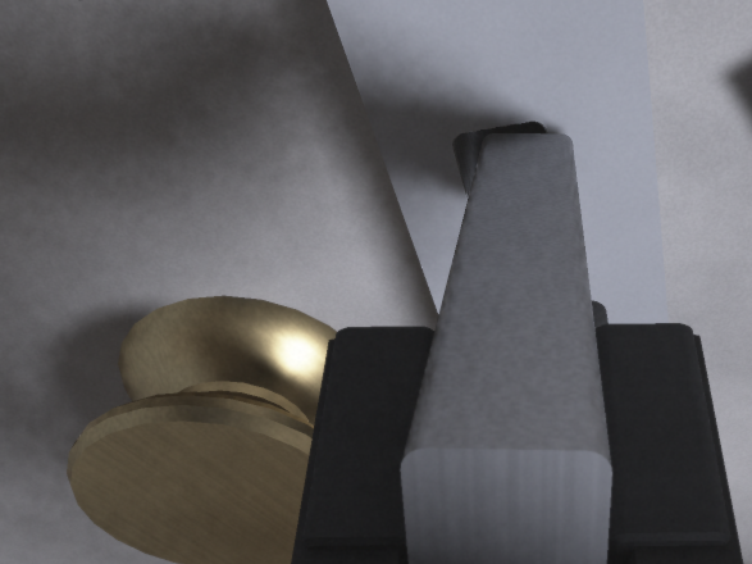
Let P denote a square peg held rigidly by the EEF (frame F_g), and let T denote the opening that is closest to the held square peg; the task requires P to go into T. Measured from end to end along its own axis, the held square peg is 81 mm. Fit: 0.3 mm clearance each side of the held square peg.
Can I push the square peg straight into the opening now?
No. Swing the square peg's back end 2 deg right and 17 deg to the far side, pivoting on its leading end. Twist it 10 deg counterclockwise, as seen from its back end. Move the square peg 3.5 mm left and 0.6 mm to the far side. Then guide it straight in.

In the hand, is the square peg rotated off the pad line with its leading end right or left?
Right

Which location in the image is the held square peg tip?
x=527, y=177

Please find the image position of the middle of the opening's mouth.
x=506, y=167

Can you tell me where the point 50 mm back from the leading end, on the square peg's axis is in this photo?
x=518, y=325

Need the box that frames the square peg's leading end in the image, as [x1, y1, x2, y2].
[481, 133, 573, 219]

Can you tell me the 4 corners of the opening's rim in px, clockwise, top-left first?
x=450, y=136, x=543, y=120, x=557, y=196, x=471, y=209

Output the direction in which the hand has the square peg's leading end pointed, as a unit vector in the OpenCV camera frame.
[0.03, -0.44, 0.90]

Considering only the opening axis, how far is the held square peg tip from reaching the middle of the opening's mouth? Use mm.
4.0 mm

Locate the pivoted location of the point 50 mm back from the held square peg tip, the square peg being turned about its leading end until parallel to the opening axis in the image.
x=539, y=424

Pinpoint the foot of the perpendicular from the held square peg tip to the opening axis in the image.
x=506, y=181

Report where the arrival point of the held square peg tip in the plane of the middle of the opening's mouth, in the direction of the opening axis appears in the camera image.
x=526, y=163
